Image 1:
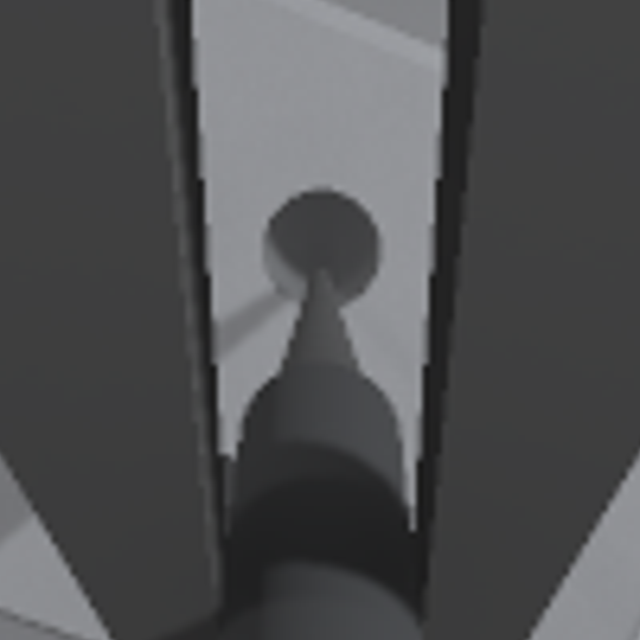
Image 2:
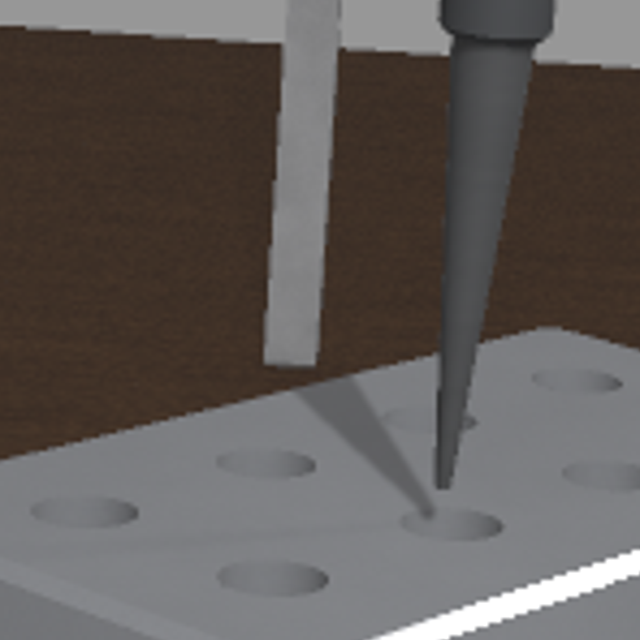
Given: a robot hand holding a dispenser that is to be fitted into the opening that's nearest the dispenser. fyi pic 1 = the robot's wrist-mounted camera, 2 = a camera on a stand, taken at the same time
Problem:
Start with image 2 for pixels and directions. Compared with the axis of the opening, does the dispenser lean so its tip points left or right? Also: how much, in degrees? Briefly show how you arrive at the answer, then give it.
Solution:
Tip at [442, 486]
50 mm back along its center line: [491, 58]
If it were straight, that would be at [473, 55]
The difference has a component of 18.2 px right
At about 9.0 px/mm, that's 18.2 / 9.0 = 2.0 mm
Its rear end leans asin(2.0 / 50) = 2° that way, so its tip points left
Answer: left, 2°
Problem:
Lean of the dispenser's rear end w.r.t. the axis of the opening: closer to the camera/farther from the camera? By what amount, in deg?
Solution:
closer, 1°
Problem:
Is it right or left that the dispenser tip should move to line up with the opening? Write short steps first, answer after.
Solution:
Tip at [442, 486], opening at [451, 524]
Gap along the axis ≈ 4.1 mm
Pushed straight in, it lands at [440, 521]
Its miss has a component of 11.8 px left
Scale that way ≈ 8.85 px/mm
Offset = 11.8 / 8.85 = 1.3 mm
Answer: right
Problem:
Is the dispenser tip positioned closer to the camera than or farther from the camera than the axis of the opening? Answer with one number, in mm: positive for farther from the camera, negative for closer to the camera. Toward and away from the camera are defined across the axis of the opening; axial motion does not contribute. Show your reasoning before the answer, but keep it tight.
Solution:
Image 2: tip at [442, 486], opening at [451, 524]
Image 1: tip at [319, 277], opening at [321, 250]
Let g be the gap along the axis, d the offset away from image 2's camera, and s the offset to the right in image 2
s ≈ -1.3 mm
In image 2 it looks 4.1 mm out along the axis: 0.95 g + 0.31 d = 4.1
In image 1 it looks -0.1 mm across the axis (right is positive): -0.94 d - 0.35 s = -0.1
Solving: g = 4.1 mm, d = 0.6 mm
Answer: +0.6
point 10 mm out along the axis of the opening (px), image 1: [320, 280]
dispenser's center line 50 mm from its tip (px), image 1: [319, 429]
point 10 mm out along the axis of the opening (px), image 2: [457, 438]
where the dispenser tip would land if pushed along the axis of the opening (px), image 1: [320, 265]
